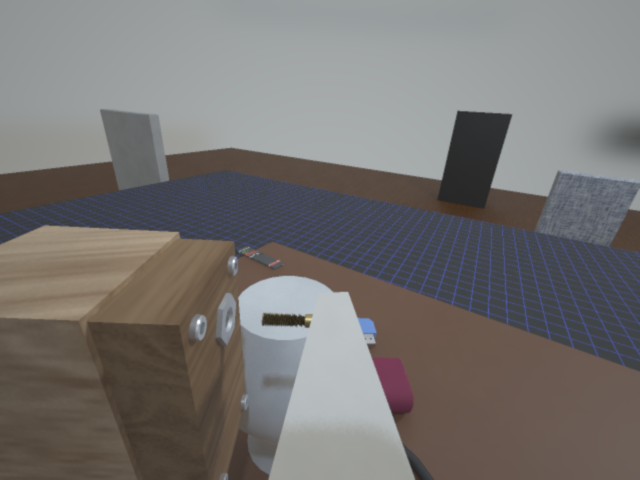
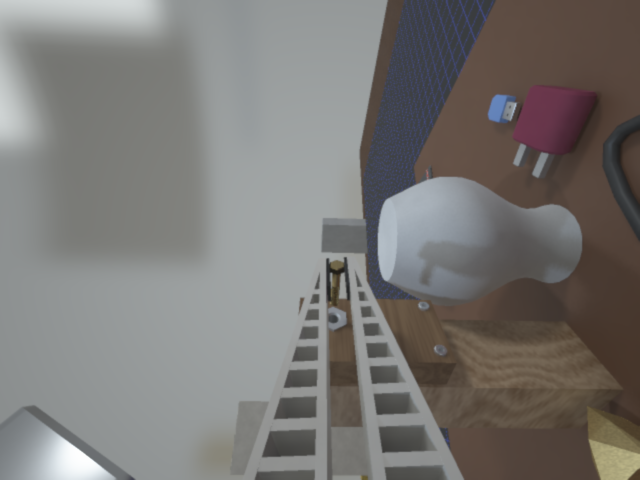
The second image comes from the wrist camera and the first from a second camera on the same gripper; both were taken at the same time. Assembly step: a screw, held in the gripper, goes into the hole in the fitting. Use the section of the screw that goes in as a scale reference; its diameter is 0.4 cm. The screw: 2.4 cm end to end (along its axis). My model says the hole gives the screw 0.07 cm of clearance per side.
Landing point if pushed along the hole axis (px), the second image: [333, 316]
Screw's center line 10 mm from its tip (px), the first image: [297, 320]
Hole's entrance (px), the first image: [229, 319]
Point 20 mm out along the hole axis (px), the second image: [335, 288]

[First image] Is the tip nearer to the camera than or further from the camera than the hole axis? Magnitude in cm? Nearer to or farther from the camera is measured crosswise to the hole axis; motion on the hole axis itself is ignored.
Further, 0.1 cm

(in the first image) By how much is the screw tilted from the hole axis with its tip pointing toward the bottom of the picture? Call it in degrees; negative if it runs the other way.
0
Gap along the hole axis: 0.9 cm
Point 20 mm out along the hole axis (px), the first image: [299, 322]
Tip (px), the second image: [334, 303]
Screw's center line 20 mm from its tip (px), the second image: [336, 271]
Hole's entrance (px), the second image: [333, 317]
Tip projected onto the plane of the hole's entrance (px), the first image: [229, 317]
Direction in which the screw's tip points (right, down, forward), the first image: [-1.00, -0.05, -0.03]
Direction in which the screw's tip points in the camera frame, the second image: [-0.03, 0.83, 0.56]
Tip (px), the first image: [262, 319]
